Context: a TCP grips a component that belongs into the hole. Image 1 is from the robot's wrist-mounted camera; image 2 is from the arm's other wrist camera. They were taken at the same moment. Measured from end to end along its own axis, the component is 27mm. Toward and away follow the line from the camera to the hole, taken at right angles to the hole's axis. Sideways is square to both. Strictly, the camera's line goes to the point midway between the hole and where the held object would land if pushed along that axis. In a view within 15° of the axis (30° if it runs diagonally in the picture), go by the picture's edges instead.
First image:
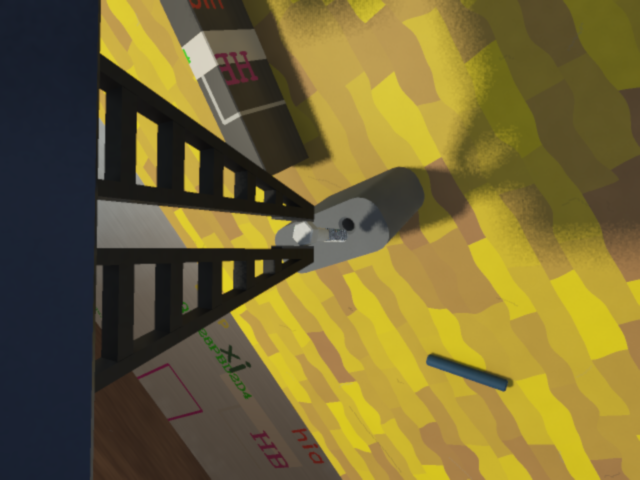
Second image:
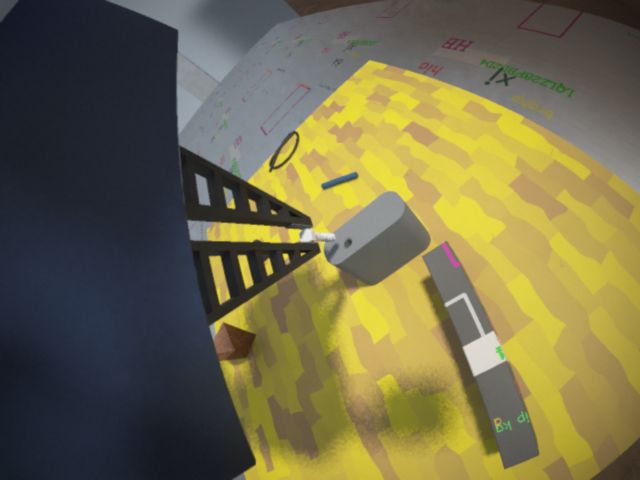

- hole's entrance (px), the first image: [347, 225]
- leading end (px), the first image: [342, 235]
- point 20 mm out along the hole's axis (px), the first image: [323, 245]
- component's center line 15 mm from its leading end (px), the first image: [321, 234]
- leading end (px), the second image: [332, 237]
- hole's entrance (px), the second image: [346, 242]
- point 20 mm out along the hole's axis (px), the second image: [326, 228]
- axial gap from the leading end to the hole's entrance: 10.6 mm
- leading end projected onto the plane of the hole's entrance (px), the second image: [342, 244]
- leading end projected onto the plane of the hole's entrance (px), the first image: [354, 225]
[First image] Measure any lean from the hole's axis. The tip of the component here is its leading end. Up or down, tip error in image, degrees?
Down 20.8°
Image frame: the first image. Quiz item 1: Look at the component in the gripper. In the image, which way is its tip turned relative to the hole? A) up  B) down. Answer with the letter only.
B
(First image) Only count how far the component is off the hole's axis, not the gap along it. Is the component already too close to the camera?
Yes
